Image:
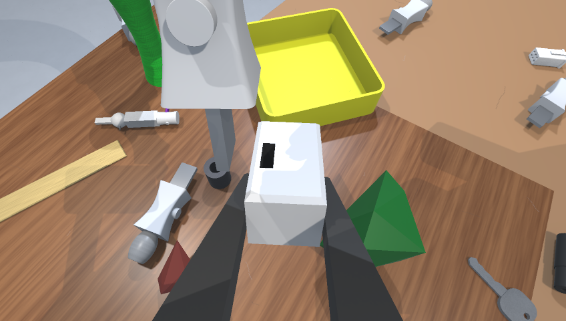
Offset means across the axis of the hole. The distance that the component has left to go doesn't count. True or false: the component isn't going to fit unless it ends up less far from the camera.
False

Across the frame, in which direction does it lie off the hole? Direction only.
left

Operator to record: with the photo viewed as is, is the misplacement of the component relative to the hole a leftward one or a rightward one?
Leftward

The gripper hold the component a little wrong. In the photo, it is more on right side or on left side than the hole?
Left side
